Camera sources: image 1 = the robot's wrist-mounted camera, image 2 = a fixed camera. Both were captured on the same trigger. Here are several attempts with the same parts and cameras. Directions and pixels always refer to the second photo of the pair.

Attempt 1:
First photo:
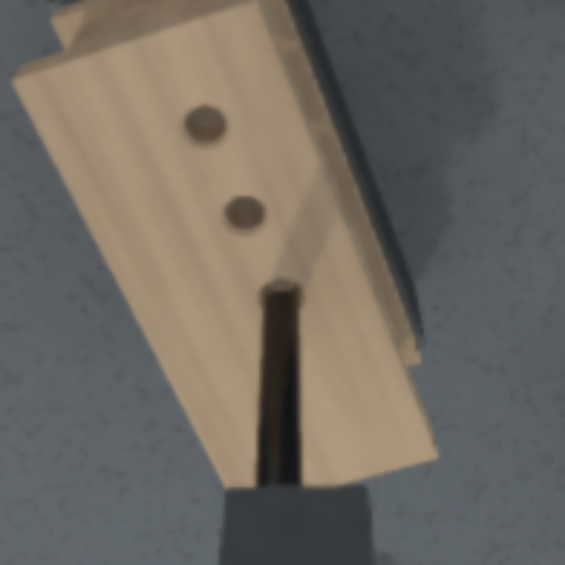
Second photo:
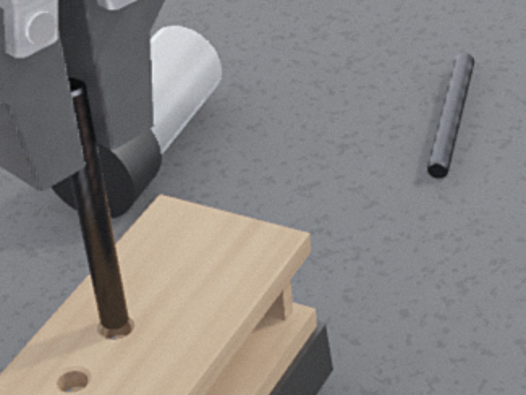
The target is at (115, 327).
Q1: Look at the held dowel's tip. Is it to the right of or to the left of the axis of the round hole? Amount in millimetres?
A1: 0.0 mm
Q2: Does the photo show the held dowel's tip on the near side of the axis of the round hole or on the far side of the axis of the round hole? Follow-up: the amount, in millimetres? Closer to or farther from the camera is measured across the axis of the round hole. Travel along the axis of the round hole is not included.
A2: 0.0 mm
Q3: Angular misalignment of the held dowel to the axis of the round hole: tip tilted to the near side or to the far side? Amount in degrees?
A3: 0°
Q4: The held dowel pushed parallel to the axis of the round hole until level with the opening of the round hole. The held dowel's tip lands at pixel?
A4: (115, 327)

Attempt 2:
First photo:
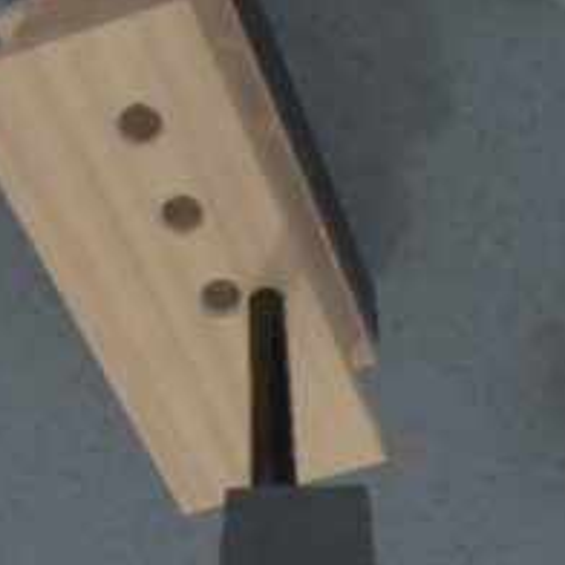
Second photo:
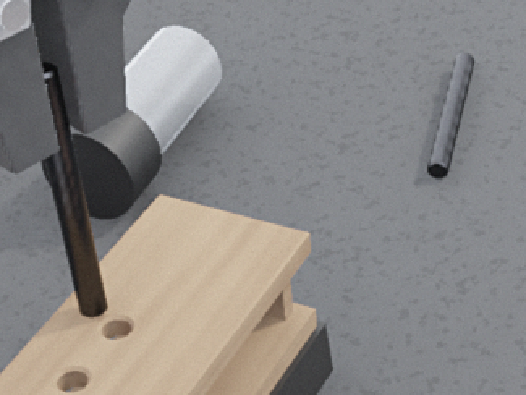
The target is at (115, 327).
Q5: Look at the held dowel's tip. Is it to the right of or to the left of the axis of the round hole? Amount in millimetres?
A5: 2.9 mm left
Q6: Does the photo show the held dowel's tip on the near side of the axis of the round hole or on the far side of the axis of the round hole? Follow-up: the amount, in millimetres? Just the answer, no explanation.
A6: 4.8 mm to the far side
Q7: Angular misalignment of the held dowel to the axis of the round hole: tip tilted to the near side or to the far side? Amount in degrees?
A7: 3° to the near side
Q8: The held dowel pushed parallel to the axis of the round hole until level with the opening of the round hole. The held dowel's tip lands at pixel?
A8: (94, 311)

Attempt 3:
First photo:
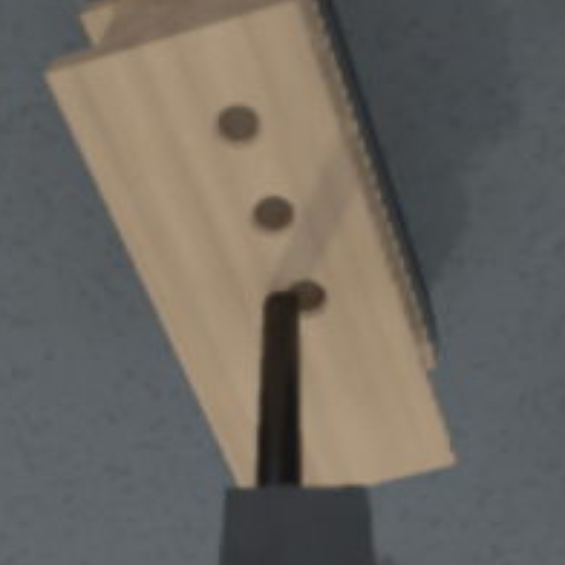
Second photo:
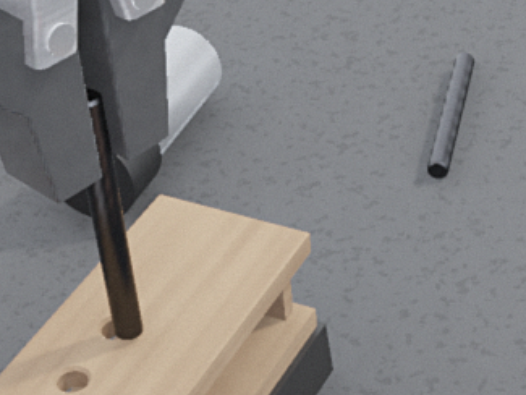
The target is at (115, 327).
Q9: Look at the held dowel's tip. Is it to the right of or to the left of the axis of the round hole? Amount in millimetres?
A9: 1.9 mm right
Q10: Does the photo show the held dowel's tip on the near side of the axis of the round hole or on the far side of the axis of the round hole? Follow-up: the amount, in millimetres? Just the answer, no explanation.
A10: 2.5 mm to the near side
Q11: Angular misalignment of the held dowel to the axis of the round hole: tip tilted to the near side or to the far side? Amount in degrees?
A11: 0°
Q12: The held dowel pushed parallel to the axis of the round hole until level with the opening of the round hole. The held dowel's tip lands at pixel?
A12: (129, 334)

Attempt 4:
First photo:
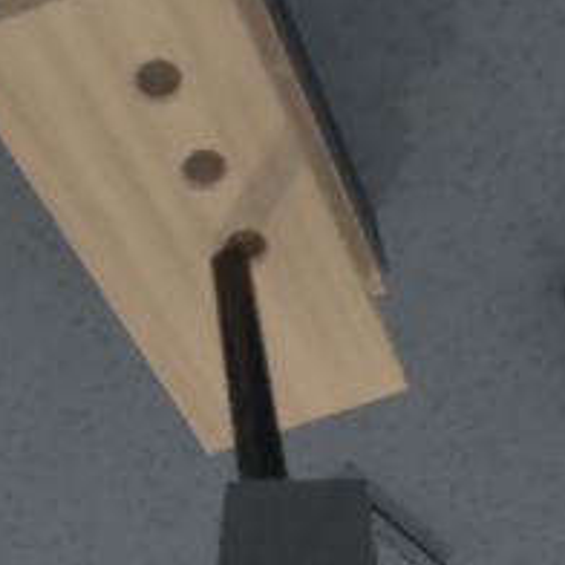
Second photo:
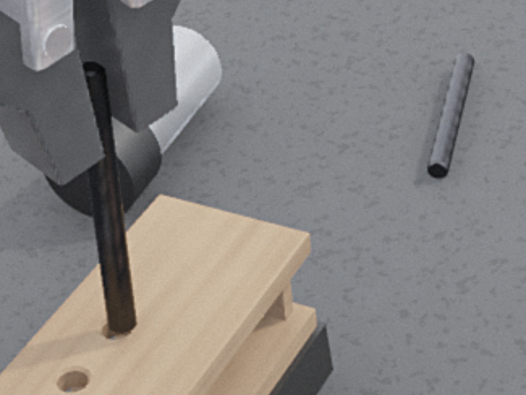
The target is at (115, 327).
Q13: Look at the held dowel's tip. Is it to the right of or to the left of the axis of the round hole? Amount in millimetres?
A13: 1.1 mm right
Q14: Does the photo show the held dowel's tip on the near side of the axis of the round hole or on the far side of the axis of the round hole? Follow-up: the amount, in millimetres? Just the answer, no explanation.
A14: 1.8 mm to the near side
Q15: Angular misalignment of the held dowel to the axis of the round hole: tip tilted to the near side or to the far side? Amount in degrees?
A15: 8° to the near side
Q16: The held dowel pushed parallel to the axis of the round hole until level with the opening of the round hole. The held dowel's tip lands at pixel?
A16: (123, 332)

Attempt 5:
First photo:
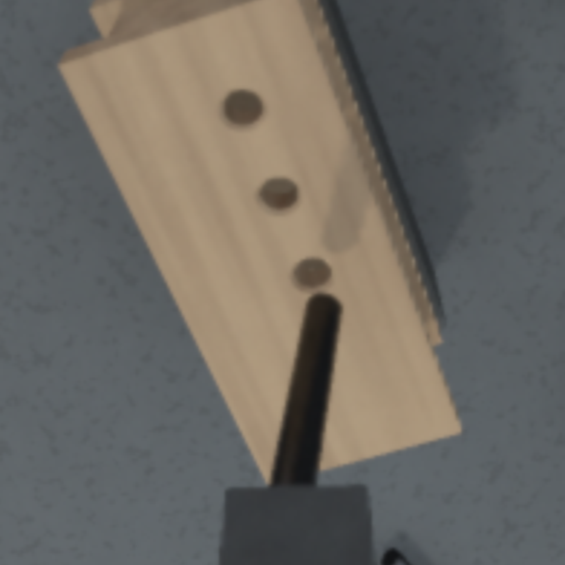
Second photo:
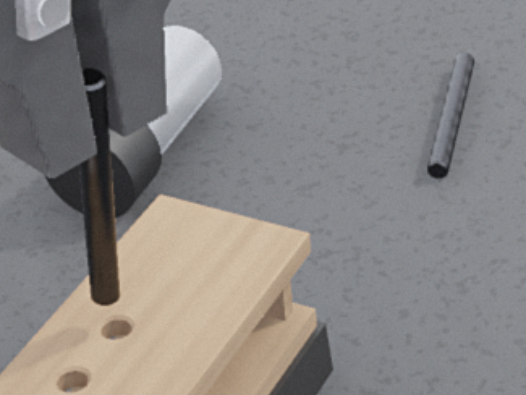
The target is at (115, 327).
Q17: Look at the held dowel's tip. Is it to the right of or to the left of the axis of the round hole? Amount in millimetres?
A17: 0.7 mm left
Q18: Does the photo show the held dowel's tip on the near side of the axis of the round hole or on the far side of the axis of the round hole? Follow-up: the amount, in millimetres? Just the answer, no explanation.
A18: 1.1 mm to the far side
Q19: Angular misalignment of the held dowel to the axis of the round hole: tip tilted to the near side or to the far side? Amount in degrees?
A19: 8° to the far side
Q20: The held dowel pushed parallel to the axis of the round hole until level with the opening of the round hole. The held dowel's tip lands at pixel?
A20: (110, 323)

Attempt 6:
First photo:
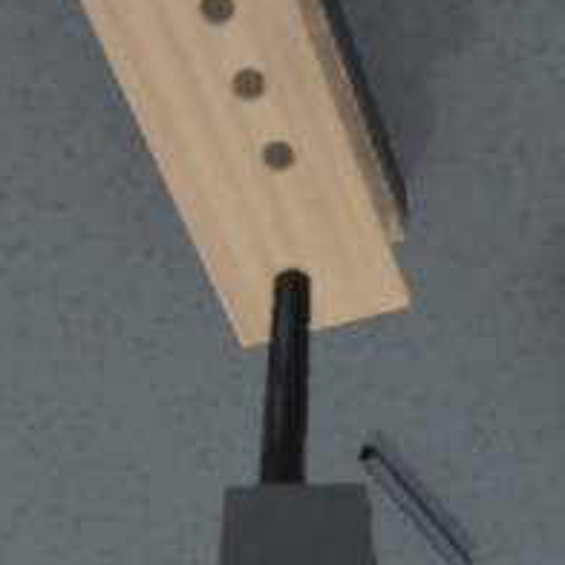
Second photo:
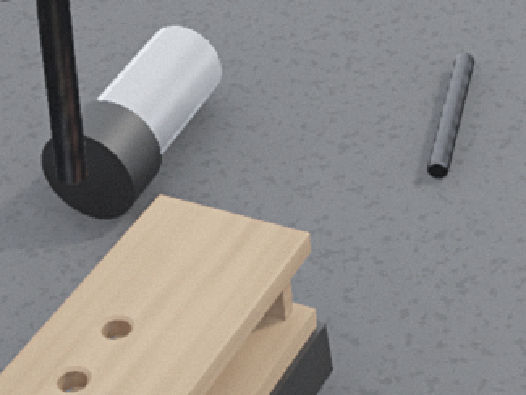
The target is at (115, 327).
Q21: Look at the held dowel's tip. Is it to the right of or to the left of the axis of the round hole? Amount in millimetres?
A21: 2.1 mm left
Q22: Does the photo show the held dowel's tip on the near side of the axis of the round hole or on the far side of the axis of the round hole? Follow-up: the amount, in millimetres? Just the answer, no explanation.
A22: 3.1 mm to the far side
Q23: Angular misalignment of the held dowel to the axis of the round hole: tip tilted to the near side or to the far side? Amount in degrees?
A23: 4° to the near side
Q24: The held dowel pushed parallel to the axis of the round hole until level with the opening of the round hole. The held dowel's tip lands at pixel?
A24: (100, 317)
